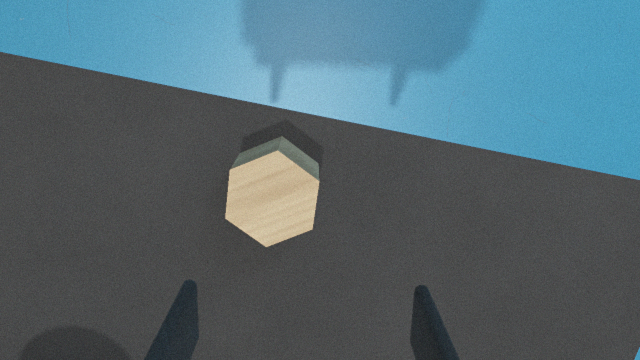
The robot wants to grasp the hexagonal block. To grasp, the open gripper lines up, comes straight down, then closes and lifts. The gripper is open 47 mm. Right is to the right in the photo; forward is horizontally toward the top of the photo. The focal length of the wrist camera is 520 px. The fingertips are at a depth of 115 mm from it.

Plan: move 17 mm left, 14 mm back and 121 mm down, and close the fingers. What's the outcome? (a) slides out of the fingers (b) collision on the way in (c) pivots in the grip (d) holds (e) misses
d

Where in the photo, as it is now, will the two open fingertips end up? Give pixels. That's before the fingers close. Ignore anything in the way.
(218, 199) and (323, 202)

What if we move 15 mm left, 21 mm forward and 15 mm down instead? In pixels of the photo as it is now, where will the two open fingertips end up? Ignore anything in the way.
(142, 197) and (341, 202)
